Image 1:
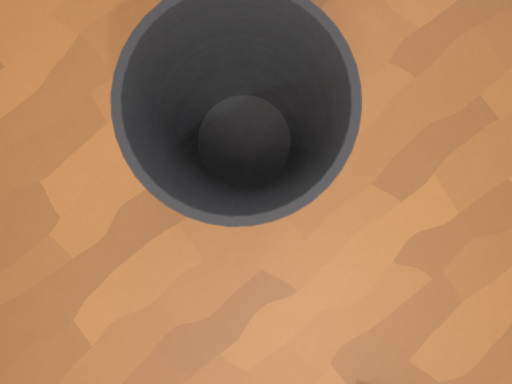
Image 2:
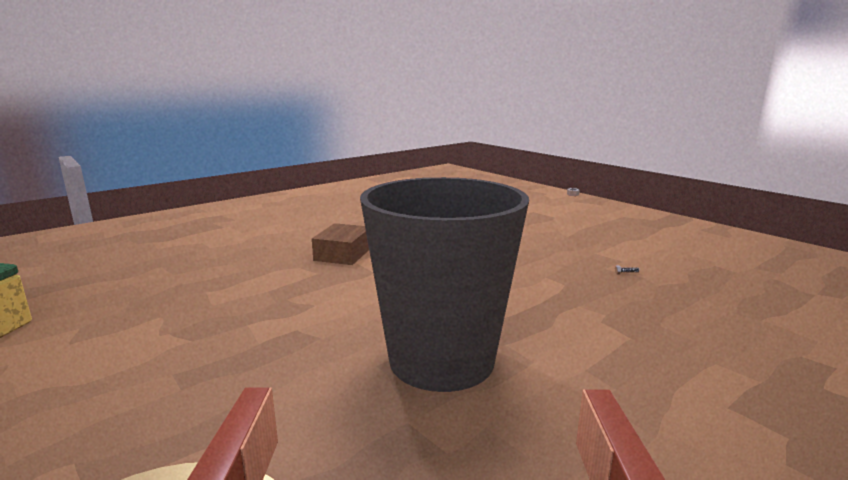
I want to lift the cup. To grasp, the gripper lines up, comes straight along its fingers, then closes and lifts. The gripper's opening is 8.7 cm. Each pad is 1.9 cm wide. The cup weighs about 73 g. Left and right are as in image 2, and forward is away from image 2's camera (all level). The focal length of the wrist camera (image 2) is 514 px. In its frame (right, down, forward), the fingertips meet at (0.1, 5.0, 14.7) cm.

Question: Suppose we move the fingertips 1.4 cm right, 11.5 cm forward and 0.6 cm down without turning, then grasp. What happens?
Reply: It's held firmly, and lifts cleanly.
